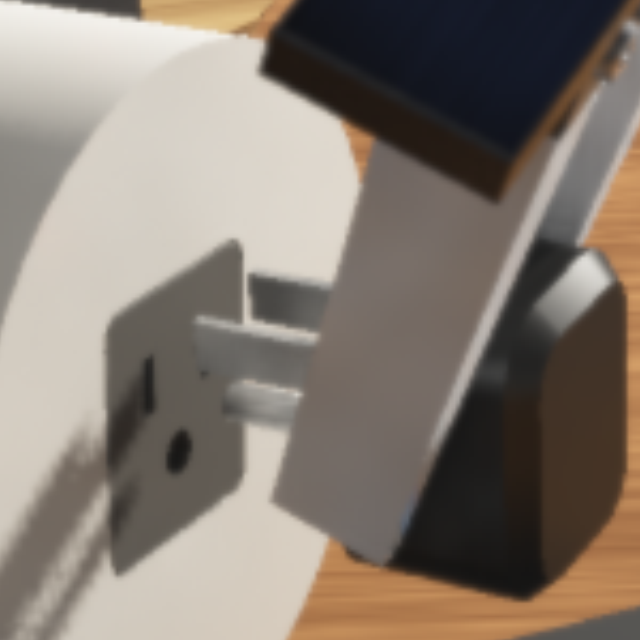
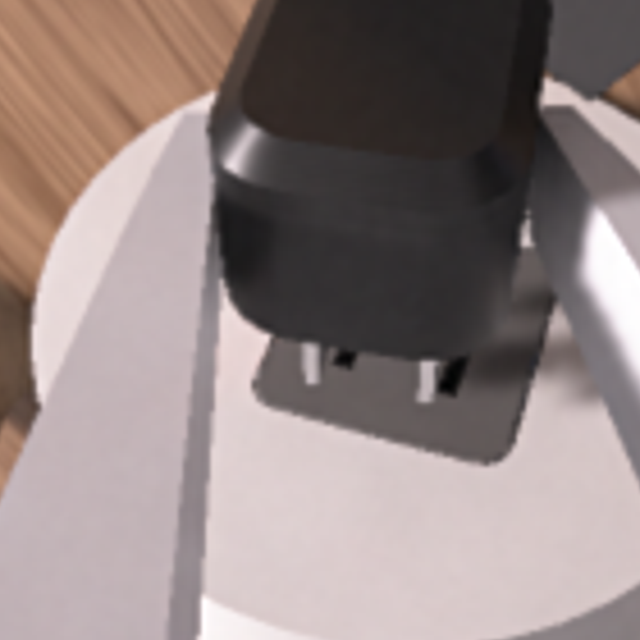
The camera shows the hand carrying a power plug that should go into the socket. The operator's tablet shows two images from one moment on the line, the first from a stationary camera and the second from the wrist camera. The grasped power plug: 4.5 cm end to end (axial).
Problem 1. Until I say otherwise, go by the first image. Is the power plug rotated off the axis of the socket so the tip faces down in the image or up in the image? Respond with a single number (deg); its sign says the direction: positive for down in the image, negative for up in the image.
0
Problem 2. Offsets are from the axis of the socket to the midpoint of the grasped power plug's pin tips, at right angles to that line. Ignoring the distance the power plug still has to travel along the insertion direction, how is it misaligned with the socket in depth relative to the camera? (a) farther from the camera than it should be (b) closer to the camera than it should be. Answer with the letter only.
b
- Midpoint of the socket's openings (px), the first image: [177, 407]
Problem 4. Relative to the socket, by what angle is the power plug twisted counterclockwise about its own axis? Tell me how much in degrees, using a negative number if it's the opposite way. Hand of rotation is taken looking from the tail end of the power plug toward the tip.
7
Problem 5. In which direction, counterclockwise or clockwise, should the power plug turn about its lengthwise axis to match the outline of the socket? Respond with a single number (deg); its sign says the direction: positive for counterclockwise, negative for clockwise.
-7
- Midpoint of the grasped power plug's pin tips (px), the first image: [226, 356]
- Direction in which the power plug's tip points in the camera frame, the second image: [0.01, 0.79, 0.62]
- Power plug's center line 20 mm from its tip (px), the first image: [379, 388]
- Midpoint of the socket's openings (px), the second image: [414, 324]
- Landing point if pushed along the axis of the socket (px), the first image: [185, 347]
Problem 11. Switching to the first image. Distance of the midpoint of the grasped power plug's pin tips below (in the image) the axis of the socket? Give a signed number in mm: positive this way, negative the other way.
-7.0
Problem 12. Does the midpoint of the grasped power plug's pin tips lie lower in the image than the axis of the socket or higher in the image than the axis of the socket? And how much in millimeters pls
Higher, 7.0 mm
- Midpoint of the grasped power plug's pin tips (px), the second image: [382, 337]
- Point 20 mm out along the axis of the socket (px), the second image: [422, 215]
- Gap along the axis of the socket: 5.5 mm
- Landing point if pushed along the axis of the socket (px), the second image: [381, 364]
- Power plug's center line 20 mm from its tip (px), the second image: [385, 221]
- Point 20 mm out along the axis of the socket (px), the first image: [327, 440]
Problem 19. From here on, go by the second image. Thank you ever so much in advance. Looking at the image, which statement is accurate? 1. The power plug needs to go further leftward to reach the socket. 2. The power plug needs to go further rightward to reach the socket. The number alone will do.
2
